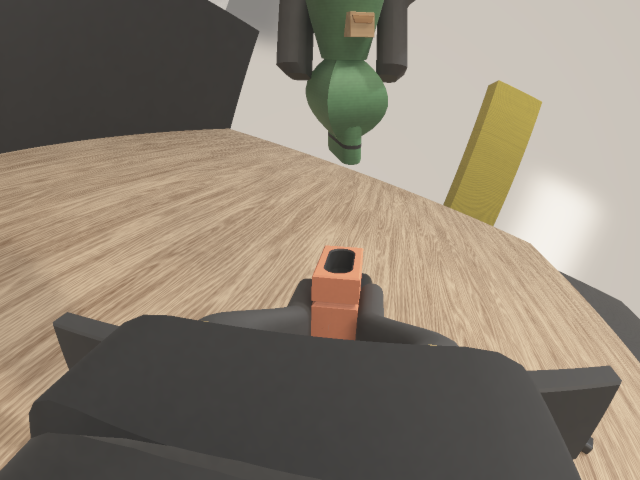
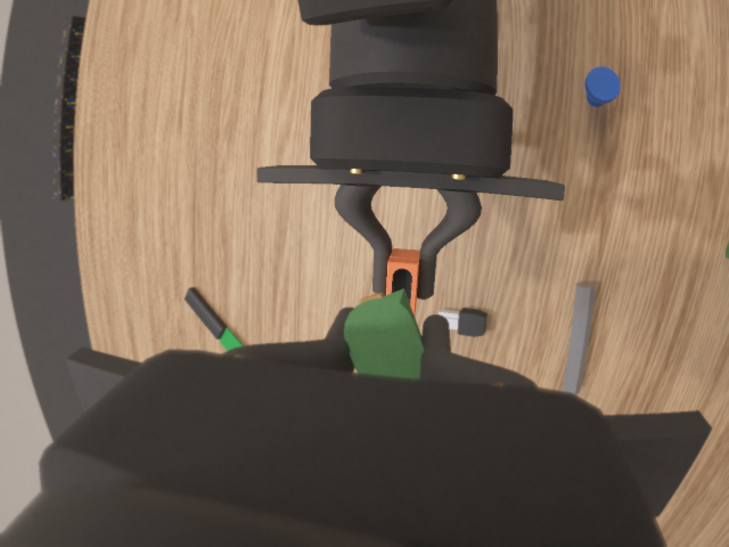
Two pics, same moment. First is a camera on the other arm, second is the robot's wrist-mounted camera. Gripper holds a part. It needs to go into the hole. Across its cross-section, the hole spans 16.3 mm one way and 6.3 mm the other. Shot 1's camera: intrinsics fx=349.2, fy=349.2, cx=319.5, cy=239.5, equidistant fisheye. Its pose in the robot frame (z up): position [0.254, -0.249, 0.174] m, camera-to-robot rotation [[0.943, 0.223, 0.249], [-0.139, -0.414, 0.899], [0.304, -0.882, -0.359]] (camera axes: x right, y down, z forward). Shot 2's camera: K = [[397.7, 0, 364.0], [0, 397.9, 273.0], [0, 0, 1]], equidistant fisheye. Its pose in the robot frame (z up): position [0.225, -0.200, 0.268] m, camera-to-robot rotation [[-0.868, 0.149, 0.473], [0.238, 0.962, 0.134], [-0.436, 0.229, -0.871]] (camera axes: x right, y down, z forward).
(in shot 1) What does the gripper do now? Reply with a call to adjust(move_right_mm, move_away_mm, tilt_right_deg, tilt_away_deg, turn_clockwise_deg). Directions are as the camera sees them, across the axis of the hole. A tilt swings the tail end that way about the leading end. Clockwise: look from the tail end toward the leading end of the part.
adjust(0.3, -0.7, 1, 14, 25)
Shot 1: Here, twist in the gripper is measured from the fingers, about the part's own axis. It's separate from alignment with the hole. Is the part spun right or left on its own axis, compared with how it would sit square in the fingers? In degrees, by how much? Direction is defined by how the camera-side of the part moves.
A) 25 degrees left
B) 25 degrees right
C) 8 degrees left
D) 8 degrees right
B
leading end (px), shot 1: (343, 155)
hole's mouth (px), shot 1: (340, 260)
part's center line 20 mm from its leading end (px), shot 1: (343, 71)
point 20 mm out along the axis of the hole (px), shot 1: (343, 182)
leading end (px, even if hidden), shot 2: (395, 321)
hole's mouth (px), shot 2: (401, 291)
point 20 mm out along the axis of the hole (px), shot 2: (396, 311)
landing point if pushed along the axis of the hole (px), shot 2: (402, 292)
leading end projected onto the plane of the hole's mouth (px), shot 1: (339, 259)
